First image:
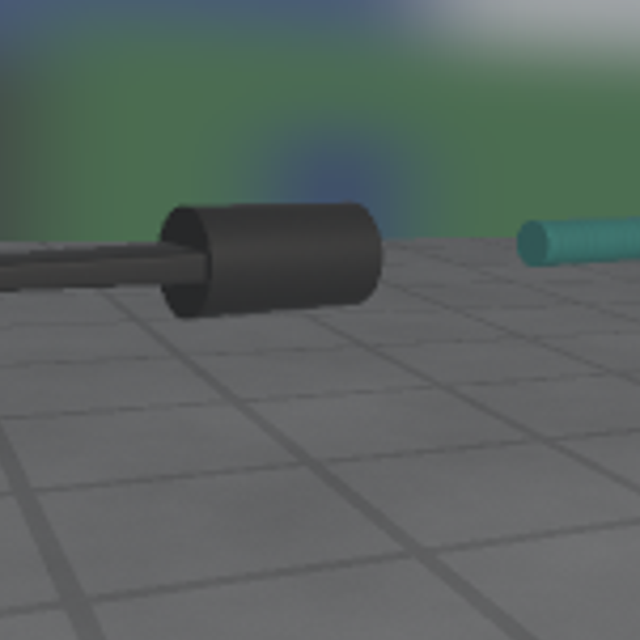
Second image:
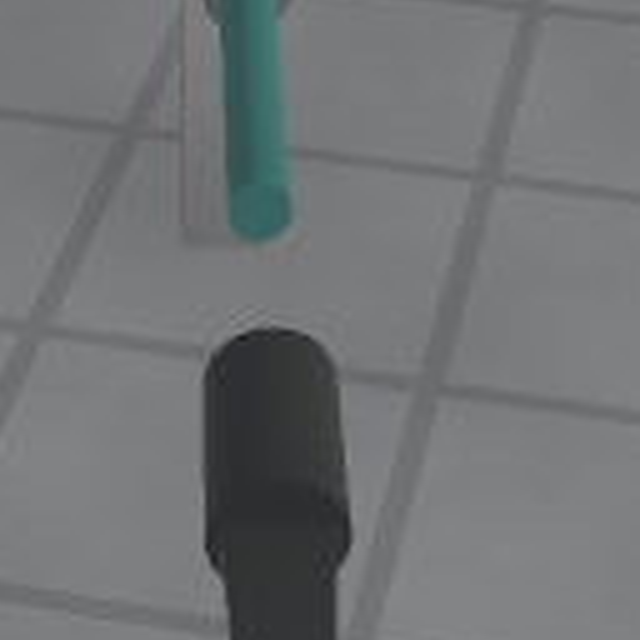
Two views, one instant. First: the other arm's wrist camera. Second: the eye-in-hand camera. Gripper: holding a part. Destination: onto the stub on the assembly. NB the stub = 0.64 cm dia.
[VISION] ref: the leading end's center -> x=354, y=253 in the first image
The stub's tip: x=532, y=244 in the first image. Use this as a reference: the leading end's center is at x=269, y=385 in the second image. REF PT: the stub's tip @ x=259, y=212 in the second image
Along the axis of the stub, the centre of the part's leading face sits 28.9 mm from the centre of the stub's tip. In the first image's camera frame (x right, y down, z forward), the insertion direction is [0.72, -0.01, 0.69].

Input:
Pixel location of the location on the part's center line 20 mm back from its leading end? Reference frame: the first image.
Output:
x=200, y=261

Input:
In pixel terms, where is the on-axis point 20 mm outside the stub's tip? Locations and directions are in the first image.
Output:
x=413, y=250

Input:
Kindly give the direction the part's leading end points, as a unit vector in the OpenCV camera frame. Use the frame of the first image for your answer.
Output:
[0.72, -0.01, 0.69]

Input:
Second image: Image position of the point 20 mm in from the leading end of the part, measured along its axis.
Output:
x=277, y=525

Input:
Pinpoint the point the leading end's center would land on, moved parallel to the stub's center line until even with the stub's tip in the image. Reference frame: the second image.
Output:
x=259, y=212

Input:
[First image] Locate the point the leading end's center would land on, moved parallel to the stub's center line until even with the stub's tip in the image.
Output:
x=532, y=244

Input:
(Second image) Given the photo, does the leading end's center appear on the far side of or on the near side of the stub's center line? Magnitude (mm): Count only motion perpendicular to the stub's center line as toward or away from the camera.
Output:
0.0 mm
